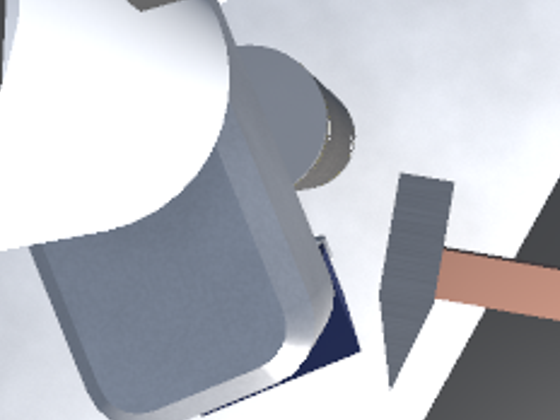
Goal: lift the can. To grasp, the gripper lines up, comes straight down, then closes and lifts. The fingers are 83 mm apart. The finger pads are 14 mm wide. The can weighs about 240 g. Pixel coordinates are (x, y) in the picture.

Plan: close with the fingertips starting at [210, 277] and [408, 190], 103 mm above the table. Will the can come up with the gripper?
No
